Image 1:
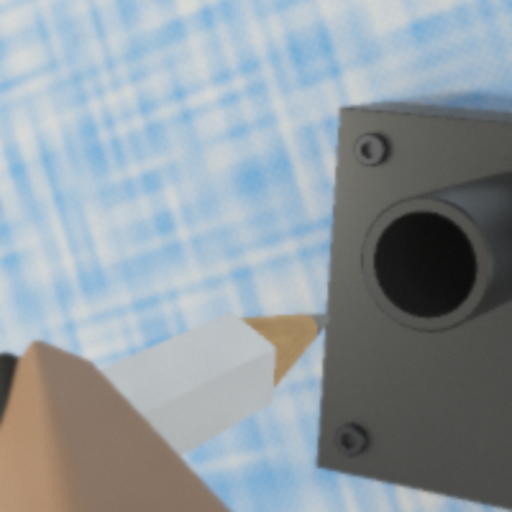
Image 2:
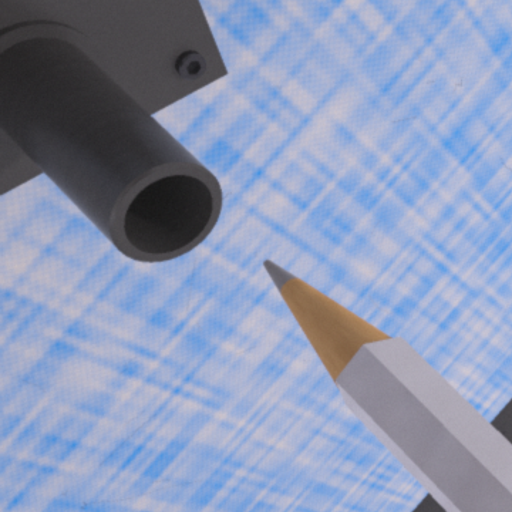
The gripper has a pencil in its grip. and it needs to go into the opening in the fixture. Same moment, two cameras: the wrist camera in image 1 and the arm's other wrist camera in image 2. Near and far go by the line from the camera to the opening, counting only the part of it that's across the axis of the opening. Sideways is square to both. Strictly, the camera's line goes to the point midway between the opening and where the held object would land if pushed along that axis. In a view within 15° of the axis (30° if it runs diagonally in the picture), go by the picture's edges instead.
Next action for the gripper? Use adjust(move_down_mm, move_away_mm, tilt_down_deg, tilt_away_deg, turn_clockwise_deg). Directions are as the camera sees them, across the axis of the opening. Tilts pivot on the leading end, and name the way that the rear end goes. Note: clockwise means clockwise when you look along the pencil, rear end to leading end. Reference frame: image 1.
adjust(-1.6, -4.8, -2, 1, 0)
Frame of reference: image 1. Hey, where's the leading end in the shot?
[325, 318]
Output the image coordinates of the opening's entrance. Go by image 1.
[424, 264]
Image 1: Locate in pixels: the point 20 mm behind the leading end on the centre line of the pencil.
[244, 359]
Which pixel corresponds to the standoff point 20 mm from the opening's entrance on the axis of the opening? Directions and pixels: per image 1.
[355, 290]
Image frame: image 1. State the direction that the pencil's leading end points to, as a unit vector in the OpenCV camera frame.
[0.51, -0.14, 0.85]
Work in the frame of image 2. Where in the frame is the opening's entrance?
[169, 215]
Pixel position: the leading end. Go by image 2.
[266, 262]
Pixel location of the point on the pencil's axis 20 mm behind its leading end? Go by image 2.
[357, 355]
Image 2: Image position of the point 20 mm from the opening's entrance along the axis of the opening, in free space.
[255, 299]
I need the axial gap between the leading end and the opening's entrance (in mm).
19.1
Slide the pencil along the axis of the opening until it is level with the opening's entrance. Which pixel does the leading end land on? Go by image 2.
[183, 182]
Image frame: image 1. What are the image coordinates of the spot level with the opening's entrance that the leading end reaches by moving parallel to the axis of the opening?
[393, 291]
